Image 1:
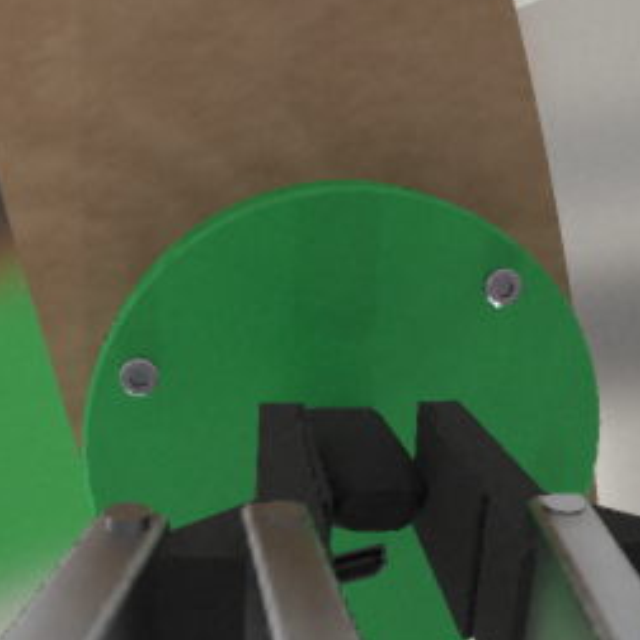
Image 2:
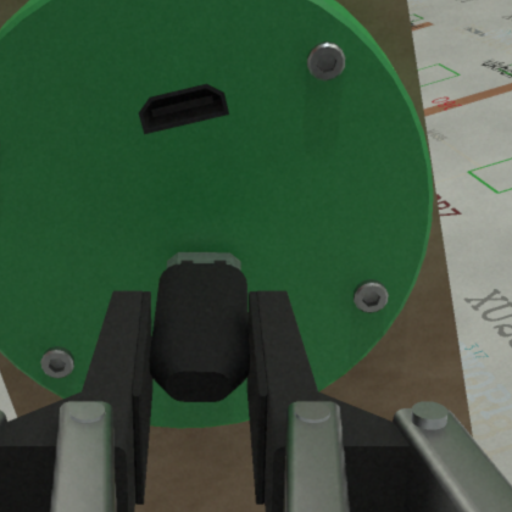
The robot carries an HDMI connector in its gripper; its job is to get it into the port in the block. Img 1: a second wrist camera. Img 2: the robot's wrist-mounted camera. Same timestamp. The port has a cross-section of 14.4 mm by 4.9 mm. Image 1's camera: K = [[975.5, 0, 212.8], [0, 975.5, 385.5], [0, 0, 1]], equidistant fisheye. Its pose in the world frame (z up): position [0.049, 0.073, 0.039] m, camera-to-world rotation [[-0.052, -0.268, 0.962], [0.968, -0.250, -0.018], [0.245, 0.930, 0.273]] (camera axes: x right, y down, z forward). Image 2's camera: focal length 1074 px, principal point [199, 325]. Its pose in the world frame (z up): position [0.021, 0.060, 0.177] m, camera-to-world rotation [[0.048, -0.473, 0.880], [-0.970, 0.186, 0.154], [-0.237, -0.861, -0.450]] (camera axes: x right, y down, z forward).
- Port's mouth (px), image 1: [345, 567]
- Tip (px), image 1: [330, 418]
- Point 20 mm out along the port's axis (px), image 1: [361, 621]
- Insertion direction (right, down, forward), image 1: [-0.01, -0.28, 0.96]
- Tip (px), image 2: [204, 262]
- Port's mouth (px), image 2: [182, 107]
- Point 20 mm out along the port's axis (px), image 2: [179, 142]
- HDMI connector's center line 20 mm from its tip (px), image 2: [201, 313]
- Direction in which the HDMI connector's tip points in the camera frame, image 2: [0.02, -0.50, 0.87]
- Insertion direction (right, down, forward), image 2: [0.01, -0.47, 0.89]
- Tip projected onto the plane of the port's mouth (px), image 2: [204, 258]
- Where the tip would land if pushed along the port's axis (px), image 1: [329, 415]
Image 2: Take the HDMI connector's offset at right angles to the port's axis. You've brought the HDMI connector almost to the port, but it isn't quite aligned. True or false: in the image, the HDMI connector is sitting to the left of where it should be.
False
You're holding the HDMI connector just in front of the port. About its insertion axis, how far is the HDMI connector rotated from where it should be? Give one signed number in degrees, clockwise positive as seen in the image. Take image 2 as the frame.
+14°
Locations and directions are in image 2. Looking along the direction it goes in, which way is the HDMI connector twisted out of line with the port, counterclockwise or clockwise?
It's twisted 14° clockwise out of line.
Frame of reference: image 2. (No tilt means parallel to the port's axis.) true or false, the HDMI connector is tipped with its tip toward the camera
true
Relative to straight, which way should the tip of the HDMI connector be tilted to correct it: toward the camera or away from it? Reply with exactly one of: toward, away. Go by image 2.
away
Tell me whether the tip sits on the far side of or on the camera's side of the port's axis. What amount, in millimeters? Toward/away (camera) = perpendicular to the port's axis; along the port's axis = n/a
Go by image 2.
29.5 mm to the far side
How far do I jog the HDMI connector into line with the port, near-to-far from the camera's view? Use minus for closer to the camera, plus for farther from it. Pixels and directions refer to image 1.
+29.3 mm
